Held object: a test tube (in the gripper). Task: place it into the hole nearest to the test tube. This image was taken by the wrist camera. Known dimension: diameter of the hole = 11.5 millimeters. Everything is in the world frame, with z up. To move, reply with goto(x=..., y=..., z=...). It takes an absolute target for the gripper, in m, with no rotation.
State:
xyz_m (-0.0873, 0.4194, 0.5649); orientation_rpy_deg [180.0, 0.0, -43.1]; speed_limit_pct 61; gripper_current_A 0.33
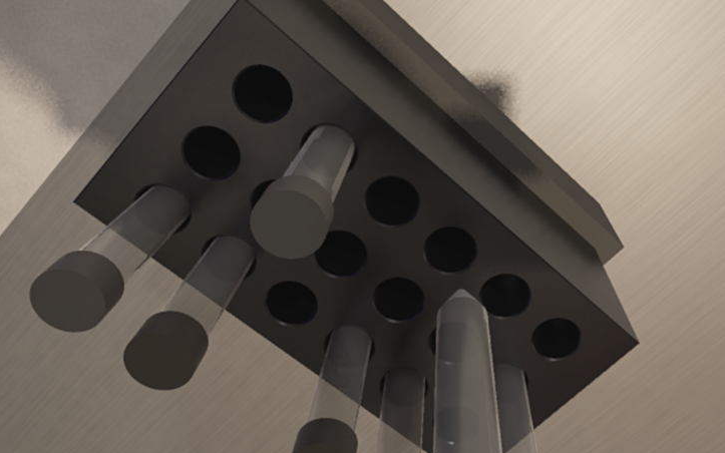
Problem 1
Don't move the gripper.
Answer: goto(x=-0.0873, y=0.4194, z=0.5649)
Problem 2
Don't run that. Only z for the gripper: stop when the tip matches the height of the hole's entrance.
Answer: goto(x=-0.0873, y=0.4194, z=0.5516)
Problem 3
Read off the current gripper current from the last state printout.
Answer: 0.33 A
